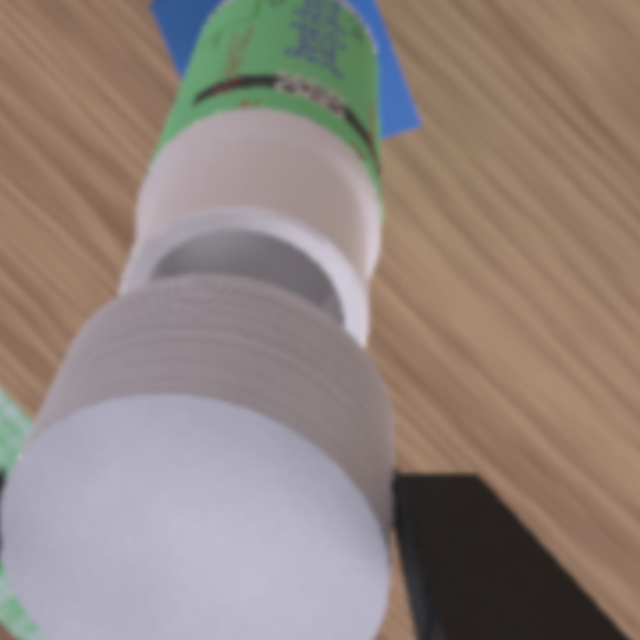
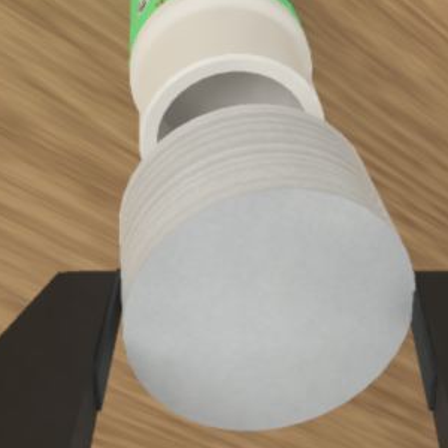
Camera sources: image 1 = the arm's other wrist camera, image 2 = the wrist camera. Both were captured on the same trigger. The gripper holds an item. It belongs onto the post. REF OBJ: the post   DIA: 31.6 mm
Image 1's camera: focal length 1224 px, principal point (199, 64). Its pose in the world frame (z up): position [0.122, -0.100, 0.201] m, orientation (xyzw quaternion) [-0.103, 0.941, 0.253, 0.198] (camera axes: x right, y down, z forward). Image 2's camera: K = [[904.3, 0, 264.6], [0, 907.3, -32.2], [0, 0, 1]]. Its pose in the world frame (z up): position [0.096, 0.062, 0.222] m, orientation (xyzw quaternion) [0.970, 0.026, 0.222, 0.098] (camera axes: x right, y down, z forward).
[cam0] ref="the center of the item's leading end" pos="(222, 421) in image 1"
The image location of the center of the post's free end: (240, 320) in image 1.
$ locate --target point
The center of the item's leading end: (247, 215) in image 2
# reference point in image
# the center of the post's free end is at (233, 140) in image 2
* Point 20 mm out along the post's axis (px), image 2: (247, 212)
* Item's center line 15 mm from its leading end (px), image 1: (199, 516)
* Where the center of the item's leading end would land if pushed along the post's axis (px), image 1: (241, 319)
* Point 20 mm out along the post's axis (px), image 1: (223, 420)
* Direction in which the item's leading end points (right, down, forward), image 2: [-0.17, -0.35, 0.92]
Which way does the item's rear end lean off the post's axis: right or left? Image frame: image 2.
Right
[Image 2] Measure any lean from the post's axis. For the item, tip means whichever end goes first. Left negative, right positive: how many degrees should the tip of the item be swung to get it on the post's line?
2.5°
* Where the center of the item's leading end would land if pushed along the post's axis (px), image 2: (233, 141)
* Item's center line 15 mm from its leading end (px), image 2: (264, 284)
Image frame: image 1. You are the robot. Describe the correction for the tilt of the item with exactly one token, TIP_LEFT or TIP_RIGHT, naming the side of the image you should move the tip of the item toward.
TIP_LEFT
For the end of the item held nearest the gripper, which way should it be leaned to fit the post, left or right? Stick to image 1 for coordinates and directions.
right
